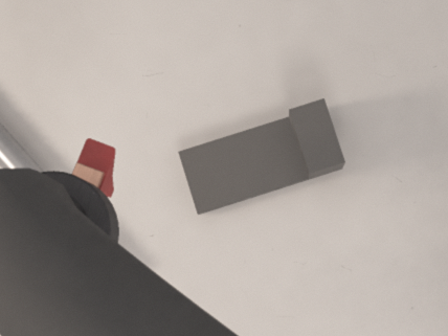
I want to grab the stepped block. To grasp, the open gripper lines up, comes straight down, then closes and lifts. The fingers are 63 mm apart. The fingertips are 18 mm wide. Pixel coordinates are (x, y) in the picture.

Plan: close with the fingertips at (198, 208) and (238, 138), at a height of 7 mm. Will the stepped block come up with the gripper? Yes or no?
No
